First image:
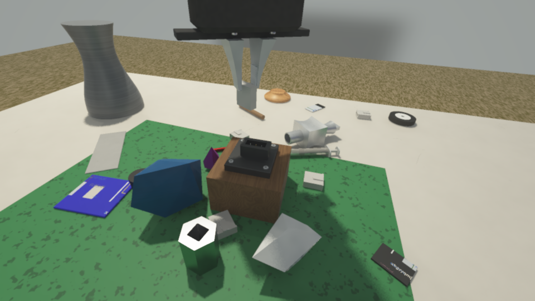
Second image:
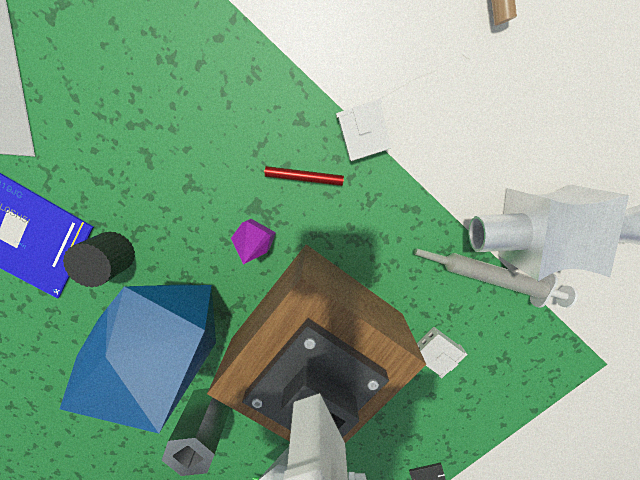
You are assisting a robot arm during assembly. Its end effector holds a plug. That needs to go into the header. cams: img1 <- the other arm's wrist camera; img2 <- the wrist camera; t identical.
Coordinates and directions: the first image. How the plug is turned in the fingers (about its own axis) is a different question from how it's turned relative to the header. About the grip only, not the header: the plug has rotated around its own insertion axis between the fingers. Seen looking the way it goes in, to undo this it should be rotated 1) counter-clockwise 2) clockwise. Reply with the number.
2

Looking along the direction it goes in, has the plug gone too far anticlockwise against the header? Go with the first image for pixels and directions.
No

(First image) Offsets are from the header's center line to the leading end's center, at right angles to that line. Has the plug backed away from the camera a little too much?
Yes

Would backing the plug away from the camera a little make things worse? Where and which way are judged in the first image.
Yes

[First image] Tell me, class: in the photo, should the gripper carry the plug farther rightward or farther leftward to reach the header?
It should carry it farther rightward.
